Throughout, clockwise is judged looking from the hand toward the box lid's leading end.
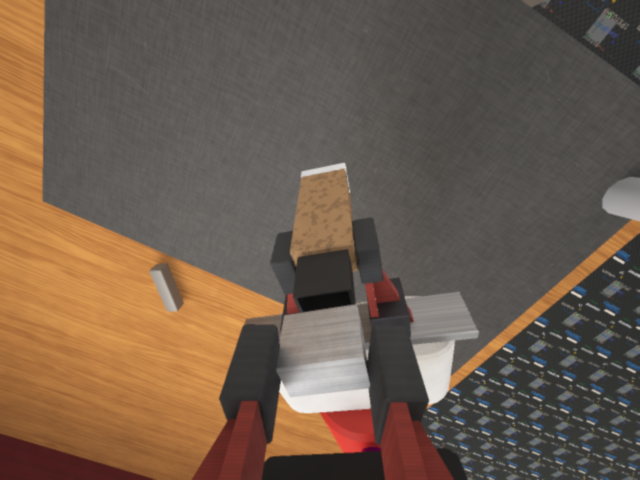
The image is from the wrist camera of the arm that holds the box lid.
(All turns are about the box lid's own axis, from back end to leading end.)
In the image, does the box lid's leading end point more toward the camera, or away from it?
Away
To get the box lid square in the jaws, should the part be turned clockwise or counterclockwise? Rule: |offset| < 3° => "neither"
Clockwise
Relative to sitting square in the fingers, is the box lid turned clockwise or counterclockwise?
Counterclockwise
